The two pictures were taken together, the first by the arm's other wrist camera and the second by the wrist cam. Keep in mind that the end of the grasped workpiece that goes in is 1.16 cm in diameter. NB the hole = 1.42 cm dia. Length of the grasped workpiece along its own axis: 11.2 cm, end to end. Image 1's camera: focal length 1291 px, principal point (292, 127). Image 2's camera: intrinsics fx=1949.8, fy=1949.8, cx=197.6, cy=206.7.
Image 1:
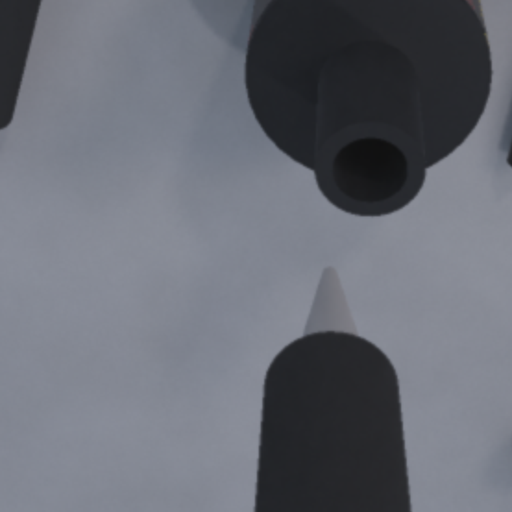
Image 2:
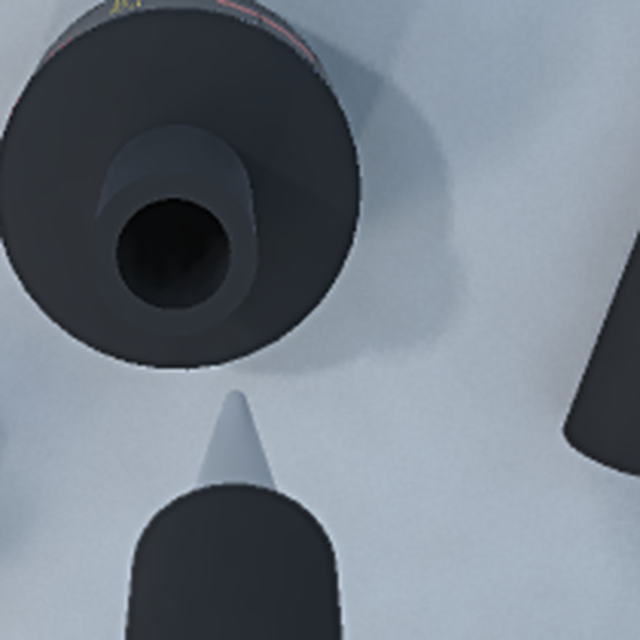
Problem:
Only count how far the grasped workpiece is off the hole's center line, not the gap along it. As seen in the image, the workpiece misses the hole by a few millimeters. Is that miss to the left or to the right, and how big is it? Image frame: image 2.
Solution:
To the right, 7.0 mm
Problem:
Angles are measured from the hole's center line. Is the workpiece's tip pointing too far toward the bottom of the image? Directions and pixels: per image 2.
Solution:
No
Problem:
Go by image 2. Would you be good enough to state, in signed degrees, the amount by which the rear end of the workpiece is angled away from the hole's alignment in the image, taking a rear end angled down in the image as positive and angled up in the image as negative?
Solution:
+9.0°
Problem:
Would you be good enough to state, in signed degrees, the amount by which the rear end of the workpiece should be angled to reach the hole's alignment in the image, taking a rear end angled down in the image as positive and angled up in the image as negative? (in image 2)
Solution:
-9.0°
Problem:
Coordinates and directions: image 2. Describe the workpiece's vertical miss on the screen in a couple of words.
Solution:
Too far down
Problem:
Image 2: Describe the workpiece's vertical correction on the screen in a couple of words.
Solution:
Move it up
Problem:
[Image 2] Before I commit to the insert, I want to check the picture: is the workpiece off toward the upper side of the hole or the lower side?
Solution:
It's off toward the lower side in the picture.
